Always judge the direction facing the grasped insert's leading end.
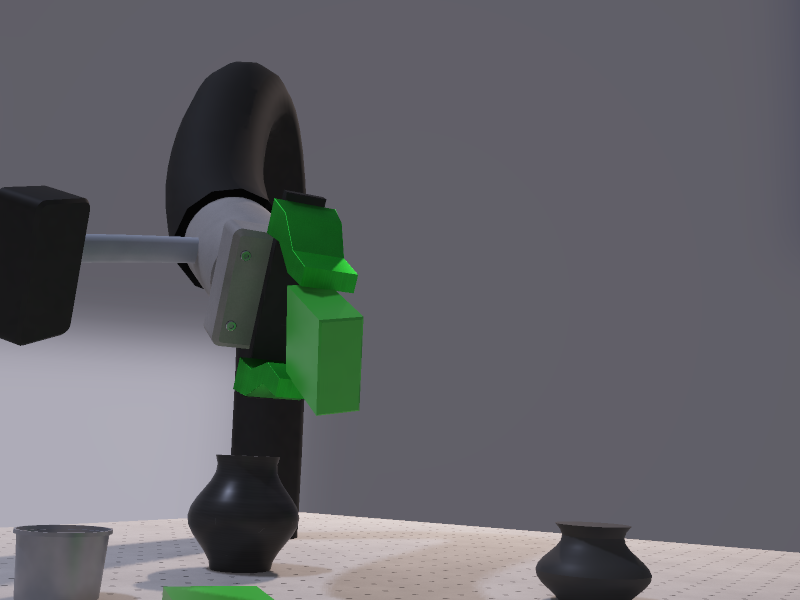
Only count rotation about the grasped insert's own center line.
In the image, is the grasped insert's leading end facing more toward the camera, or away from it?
toward
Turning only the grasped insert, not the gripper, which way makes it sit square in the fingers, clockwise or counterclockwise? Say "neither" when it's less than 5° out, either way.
clockwise
